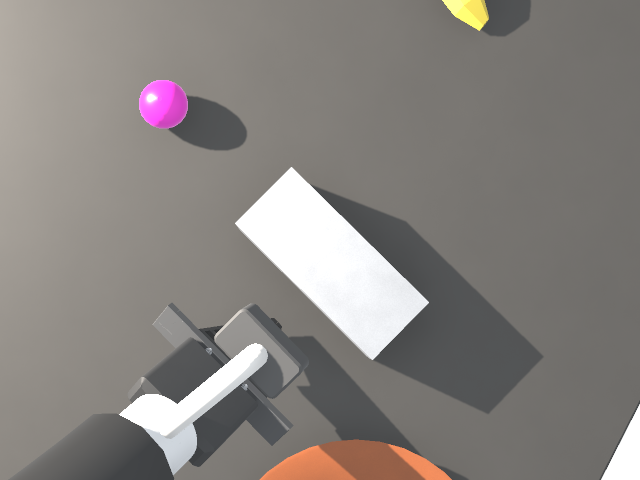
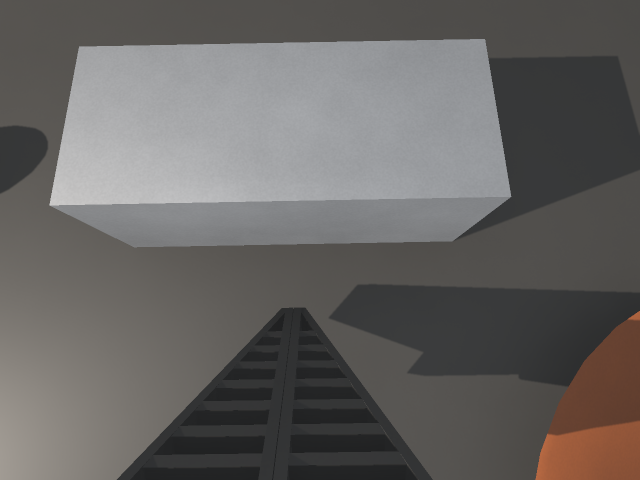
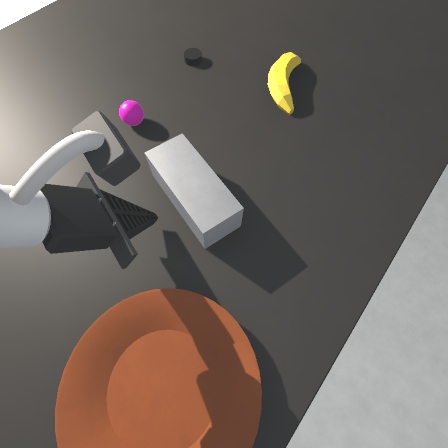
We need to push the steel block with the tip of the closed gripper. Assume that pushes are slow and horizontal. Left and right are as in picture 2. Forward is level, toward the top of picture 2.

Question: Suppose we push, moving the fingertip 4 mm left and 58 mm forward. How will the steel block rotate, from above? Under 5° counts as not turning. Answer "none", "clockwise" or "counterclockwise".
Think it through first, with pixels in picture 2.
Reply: The push goes from [294, 320] to [288, 176].
In picture 2, it goes mostly up.
The center of mass is at [288, 155]. Projected to the push's height, it's at [290, 169].
The push's line passes through the center of mass.
Pushing up, through the center of mass, slides it with almost no turn.
Answer: none
